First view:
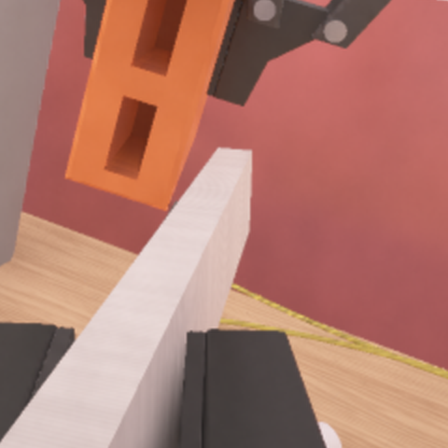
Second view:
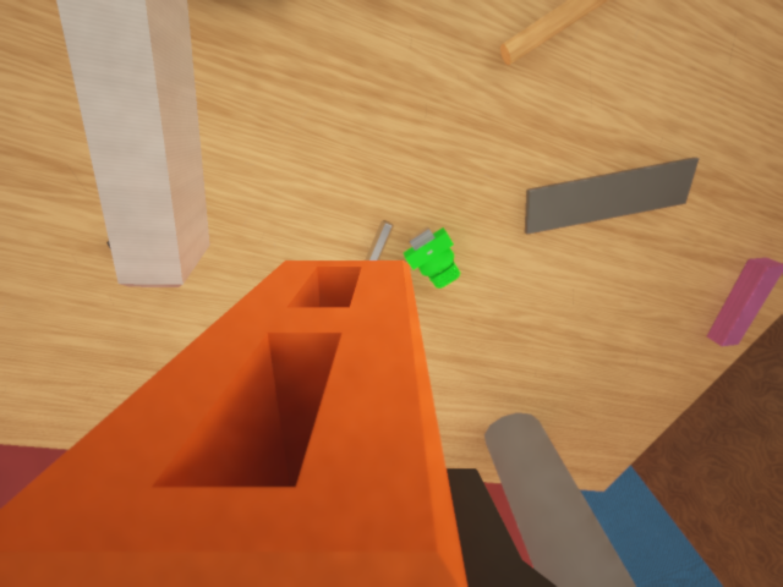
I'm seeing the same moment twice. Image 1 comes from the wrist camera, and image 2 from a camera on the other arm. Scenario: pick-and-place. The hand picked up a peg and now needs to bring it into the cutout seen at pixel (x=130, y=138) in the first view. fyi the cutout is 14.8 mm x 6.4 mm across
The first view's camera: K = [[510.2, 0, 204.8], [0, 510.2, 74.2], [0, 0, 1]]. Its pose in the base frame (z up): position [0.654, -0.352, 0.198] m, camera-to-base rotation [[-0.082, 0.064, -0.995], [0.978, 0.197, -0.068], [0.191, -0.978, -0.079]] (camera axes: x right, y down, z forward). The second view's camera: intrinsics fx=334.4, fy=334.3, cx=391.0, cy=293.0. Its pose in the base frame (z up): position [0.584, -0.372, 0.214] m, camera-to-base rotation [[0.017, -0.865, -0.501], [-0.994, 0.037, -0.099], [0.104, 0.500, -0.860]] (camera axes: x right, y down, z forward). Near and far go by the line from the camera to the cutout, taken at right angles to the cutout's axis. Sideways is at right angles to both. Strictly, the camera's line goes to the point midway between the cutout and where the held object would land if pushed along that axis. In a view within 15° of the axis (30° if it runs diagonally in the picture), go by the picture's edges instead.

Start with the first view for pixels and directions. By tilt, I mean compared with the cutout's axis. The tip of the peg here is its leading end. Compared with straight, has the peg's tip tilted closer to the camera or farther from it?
Farther from the camera.
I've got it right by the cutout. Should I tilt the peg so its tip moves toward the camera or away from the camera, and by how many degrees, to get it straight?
Tip toward the camera, 3°
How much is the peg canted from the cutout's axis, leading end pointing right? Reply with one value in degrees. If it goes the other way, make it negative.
8
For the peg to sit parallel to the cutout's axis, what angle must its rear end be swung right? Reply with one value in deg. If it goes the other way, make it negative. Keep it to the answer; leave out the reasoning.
8
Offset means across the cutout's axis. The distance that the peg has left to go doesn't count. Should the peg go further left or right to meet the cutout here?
left
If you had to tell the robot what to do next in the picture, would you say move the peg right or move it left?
I'd say move it left.
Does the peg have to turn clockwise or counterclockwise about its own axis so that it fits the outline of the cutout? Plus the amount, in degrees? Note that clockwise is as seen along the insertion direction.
Clockwise, 16 degrees
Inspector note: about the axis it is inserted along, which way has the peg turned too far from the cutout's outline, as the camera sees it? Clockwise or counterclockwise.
counterclockwise
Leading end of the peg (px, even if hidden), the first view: [234, 187]
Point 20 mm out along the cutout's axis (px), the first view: [94, 187]
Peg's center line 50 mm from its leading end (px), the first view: [132, 398]
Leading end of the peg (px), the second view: [172, 266]
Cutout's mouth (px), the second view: [330, 283]
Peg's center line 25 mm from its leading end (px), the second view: [137, 23]
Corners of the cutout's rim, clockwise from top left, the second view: [317, 266], [361, 266], [349, 307], [286, 307]
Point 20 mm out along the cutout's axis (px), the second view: [317, 96]
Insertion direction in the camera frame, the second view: [0.00, 0.94, 0.35]
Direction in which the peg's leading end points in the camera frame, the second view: [-0.13, 0.90, 0.41]
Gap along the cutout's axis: 1.6 mm
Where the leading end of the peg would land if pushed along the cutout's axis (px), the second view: [175, 278]
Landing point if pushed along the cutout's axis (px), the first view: [235, 183]
